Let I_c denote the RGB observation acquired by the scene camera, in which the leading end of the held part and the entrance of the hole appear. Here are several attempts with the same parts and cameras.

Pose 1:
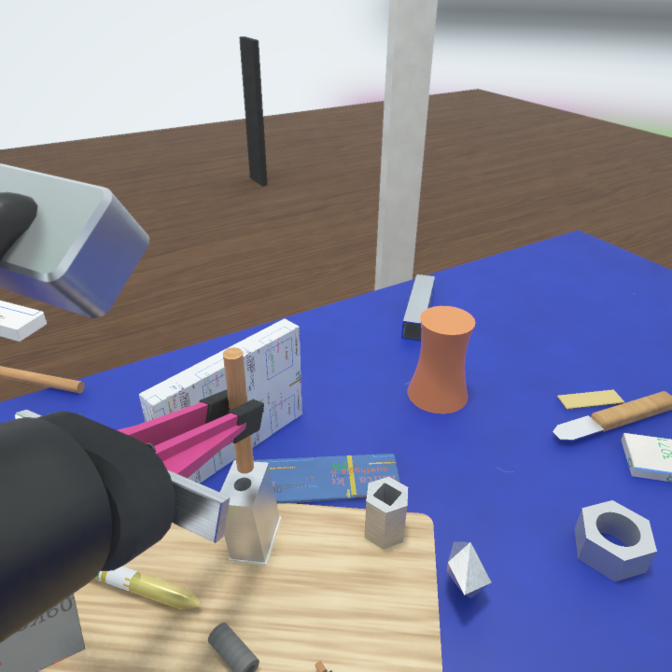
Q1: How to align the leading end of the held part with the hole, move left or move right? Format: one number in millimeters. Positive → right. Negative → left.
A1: -4

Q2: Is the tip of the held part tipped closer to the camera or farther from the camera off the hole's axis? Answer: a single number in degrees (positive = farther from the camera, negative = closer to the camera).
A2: +4

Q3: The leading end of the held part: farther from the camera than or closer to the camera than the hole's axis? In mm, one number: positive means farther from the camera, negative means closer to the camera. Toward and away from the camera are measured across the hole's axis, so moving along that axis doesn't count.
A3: +1

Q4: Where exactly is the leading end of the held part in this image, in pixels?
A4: (245, 467)

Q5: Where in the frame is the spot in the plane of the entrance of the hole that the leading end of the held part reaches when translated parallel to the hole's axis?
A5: (248, 481)

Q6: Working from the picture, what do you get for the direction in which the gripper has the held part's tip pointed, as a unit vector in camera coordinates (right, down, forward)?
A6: [-0.02, 0.81, 0.58]

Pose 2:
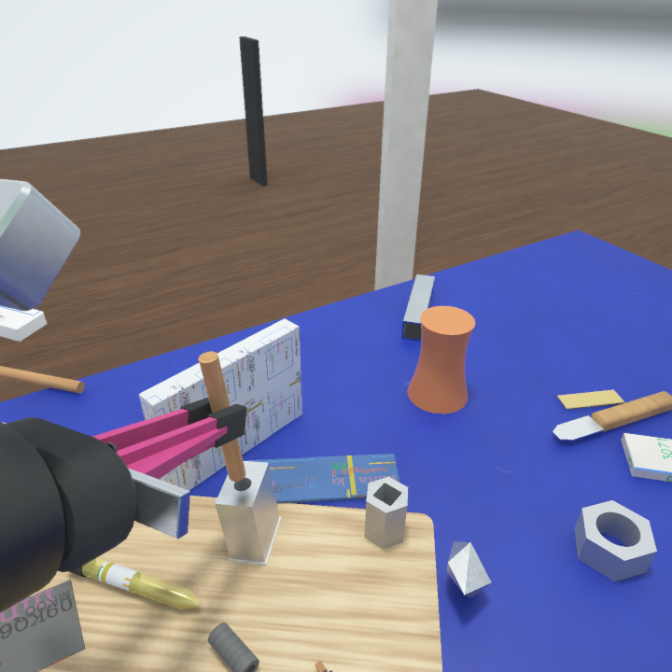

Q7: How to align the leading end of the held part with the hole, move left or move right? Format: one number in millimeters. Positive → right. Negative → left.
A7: +2

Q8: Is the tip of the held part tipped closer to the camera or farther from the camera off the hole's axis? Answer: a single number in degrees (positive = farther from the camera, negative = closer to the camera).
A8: 0

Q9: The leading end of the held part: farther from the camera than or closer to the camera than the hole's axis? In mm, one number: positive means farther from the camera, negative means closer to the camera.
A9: -2

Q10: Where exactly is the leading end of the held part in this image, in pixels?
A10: (237, 475)

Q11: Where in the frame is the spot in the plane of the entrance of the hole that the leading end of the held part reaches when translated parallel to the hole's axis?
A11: (240, 487)

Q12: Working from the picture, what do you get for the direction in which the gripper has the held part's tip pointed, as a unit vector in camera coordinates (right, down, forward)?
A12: [0.08, 0.84, 0.54]

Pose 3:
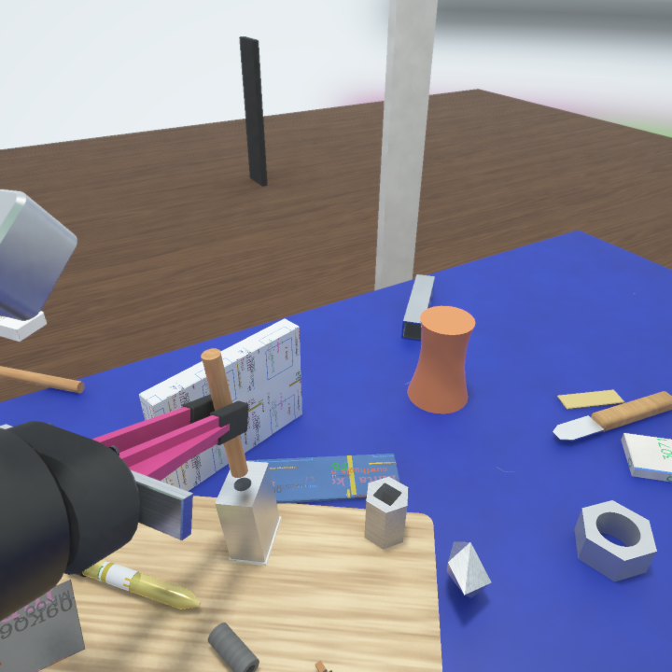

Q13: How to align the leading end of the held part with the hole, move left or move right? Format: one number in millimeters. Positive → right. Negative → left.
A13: 0

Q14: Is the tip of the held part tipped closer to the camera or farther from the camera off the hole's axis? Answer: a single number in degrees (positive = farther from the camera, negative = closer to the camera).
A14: 0

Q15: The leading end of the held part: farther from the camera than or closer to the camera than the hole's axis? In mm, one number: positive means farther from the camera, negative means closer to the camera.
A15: 0

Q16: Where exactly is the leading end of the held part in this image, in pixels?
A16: (239, 471)

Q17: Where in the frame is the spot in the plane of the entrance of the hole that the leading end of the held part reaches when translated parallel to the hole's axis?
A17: (242, 484)

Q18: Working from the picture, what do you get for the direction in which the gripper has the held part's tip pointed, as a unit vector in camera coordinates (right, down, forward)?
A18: [0.08, 0.83, 0.54]

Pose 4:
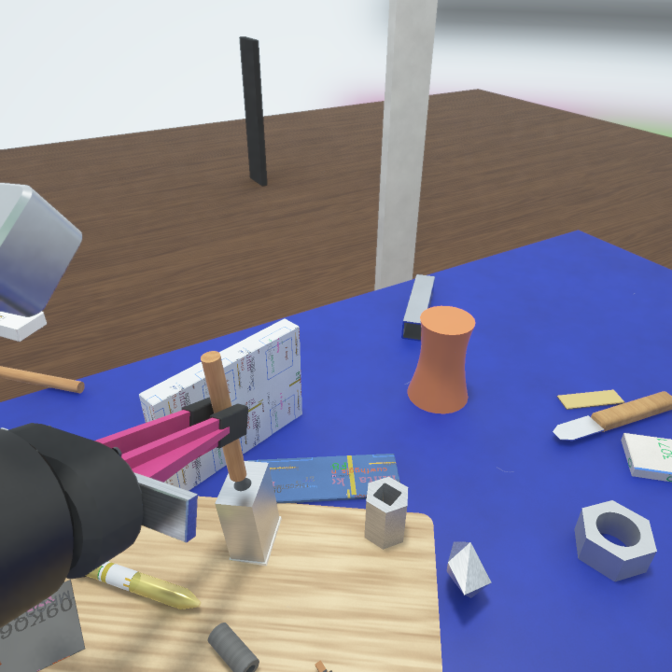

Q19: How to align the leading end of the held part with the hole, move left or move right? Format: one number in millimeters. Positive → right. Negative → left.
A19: +1

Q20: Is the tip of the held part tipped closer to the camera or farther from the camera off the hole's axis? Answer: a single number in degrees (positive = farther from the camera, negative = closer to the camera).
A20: 0

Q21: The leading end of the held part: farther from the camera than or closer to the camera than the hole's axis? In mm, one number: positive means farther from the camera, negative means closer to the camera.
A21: -3

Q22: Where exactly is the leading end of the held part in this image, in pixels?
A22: (238, 475)

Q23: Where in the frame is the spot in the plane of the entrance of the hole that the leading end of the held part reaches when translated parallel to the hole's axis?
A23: (241, 488)

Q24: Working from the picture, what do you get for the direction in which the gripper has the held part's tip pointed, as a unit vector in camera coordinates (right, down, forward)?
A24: [0.07, 0.84, 0.54]

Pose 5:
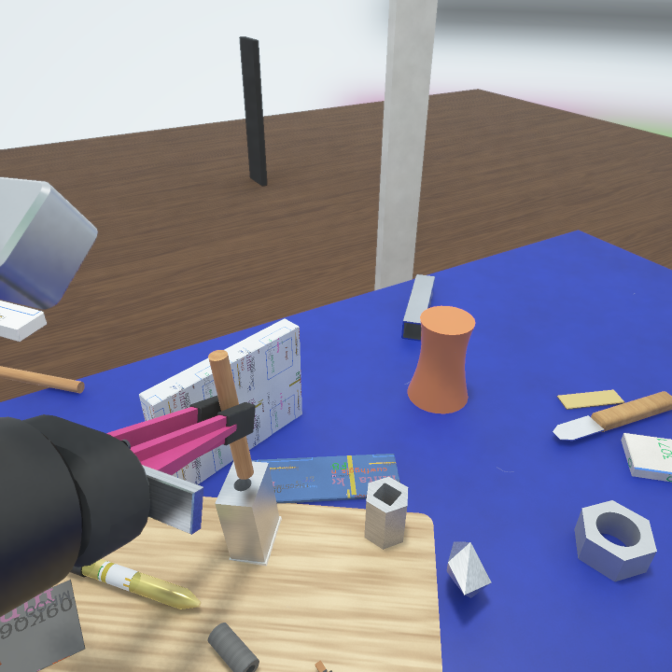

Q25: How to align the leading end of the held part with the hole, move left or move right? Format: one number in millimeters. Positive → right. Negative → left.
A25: -3

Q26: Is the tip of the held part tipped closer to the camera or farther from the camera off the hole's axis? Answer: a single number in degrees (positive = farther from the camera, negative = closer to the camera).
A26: 0

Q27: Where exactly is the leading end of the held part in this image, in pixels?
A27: (245, 473)

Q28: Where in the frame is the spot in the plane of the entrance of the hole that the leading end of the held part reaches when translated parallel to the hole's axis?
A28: (247, 483)

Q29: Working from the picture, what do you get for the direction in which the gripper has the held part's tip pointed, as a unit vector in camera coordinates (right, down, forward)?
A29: [0.08, 0.84, 0.54]

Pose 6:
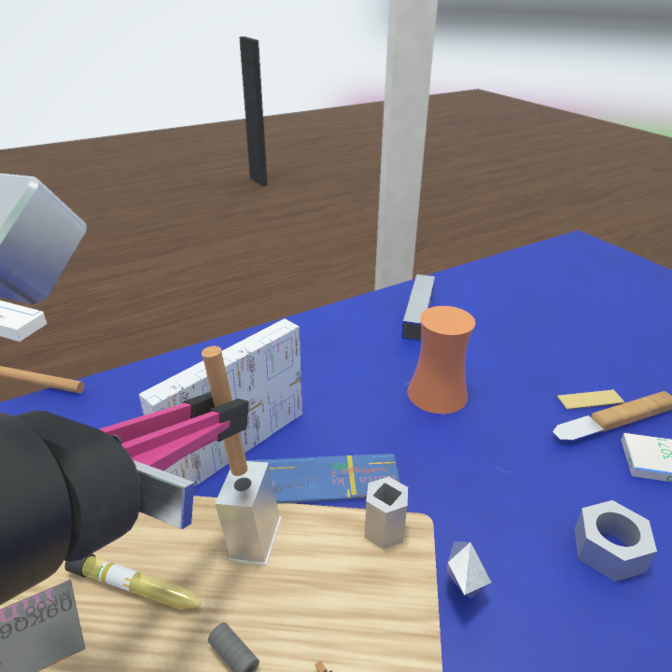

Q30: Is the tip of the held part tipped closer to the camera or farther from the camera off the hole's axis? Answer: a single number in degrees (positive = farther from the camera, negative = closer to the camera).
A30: 0

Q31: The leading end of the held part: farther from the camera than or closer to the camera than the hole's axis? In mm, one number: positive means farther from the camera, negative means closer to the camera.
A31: +2

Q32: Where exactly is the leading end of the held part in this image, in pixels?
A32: (239, 469)

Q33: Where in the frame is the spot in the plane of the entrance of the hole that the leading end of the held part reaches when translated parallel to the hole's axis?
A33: (242, 482)

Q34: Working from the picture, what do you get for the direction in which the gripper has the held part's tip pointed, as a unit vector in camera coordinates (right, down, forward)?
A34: [0.08, 0.84, 0.53]

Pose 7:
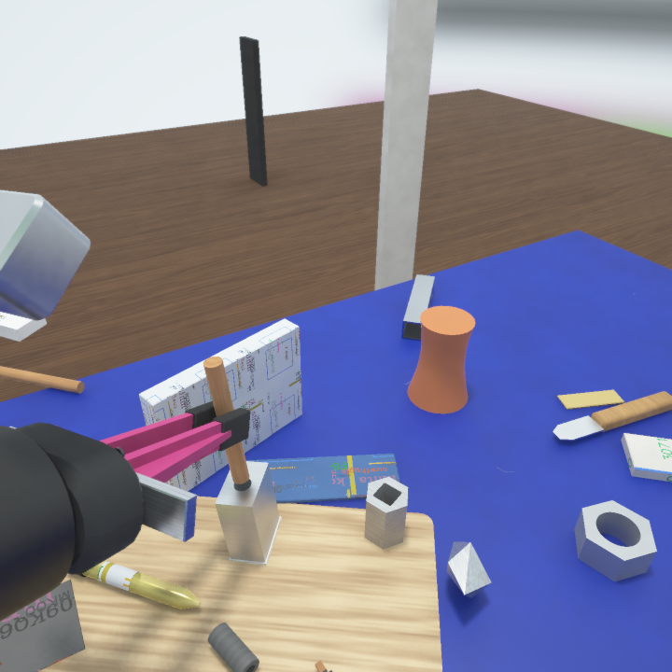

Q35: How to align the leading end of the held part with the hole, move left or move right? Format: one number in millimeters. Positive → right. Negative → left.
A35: 0

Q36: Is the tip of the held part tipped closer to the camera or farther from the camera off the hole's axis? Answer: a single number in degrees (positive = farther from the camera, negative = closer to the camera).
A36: 0

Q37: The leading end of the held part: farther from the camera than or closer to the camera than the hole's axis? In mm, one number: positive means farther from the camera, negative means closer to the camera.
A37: 0

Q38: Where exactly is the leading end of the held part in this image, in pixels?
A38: (241, 477)

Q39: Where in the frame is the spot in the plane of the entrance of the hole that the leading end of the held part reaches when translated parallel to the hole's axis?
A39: (242, 484)

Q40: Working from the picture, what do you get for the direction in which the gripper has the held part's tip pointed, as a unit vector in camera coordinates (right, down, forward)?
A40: [0.08, 0.84, 0.54]

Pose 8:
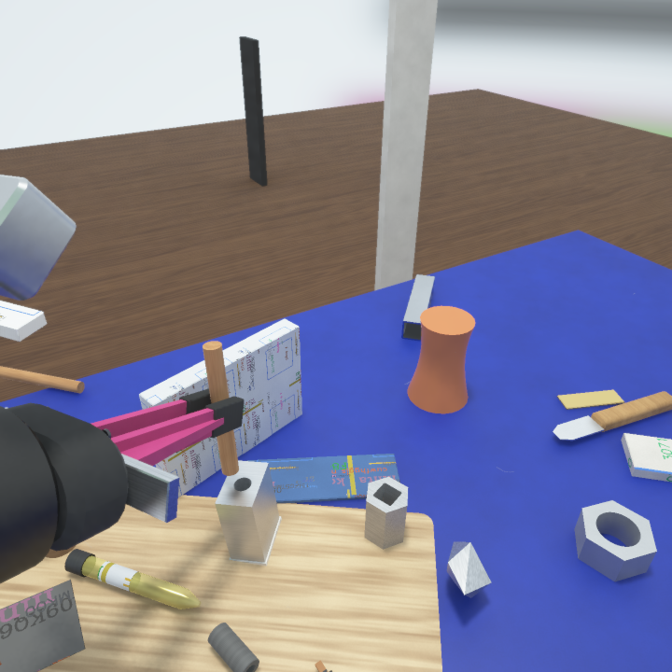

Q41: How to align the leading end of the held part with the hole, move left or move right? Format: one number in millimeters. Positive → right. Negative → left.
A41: +5

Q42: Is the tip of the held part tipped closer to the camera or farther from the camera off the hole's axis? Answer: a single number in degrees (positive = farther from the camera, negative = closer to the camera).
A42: -4

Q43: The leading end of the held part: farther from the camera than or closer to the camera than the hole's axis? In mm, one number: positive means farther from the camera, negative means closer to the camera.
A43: +4

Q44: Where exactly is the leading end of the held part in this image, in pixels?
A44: (230, 470)

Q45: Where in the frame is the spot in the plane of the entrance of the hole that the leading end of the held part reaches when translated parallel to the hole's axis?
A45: (233, 481)

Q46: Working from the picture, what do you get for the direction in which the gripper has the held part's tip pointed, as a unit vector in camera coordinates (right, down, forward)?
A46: [0.03, 0.88, 0.47]
